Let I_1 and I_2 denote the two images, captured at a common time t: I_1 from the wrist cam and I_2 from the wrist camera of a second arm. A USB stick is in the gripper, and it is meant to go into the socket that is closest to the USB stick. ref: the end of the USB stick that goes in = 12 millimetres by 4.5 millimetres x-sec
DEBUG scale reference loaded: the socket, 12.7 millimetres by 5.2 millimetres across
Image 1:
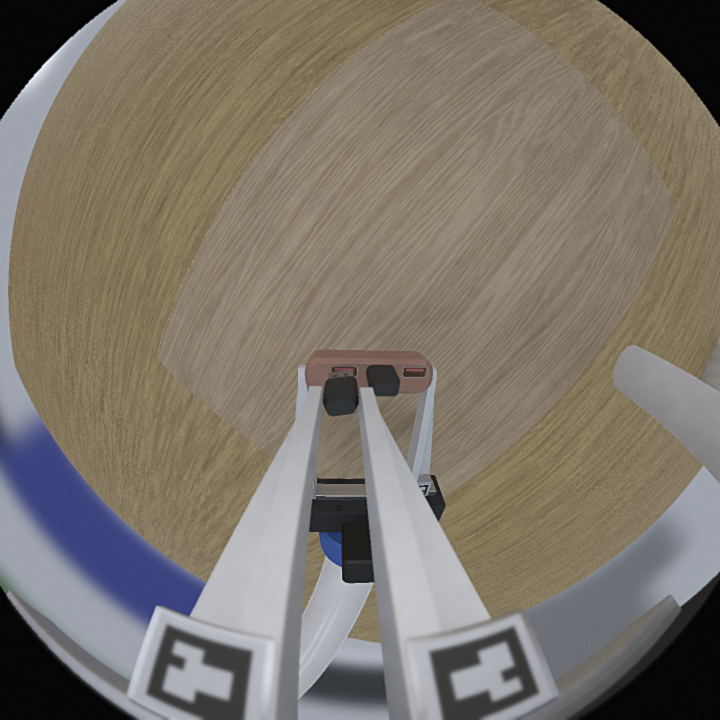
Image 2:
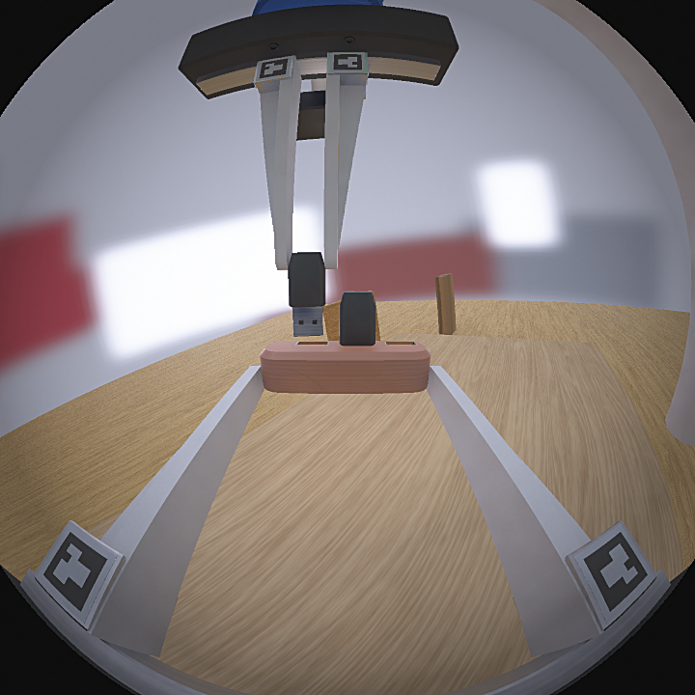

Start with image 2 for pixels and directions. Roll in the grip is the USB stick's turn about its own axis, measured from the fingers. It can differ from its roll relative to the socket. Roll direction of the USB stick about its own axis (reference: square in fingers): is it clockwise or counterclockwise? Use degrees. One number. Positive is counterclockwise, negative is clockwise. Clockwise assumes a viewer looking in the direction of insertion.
+10.1
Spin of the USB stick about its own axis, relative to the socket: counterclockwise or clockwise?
counterclockwise
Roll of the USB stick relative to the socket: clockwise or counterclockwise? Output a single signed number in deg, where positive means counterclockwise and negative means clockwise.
+9.4
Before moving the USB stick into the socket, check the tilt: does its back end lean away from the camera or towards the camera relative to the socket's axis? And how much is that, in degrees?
0.0°
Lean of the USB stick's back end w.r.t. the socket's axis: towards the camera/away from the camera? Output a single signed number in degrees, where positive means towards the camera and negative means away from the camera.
0.0
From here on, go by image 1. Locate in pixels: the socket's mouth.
[344, 371]
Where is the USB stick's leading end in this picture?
[341, 375]
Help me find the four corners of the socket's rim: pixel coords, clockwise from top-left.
[332, 366], [357, 367], [356, 376], [332, 376]
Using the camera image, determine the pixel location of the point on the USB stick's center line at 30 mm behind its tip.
[340, 404]
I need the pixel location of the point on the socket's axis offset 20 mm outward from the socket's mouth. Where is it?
[344, 388]
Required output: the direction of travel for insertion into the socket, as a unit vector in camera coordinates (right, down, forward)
[-0.05, -0.31, 0.95]
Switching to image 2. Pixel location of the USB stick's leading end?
[308, 334]
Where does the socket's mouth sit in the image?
[312, 343]
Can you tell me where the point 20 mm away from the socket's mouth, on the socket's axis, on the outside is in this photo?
[311, 294]
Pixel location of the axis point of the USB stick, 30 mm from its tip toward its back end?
[306, 260]
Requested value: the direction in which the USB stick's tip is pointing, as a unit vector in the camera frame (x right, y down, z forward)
[0.00, 0.96, 0.27]
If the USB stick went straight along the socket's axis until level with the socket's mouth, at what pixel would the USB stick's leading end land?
[308, 343]
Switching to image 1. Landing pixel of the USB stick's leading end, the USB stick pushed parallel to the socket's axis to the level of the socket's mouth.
[341, 372]
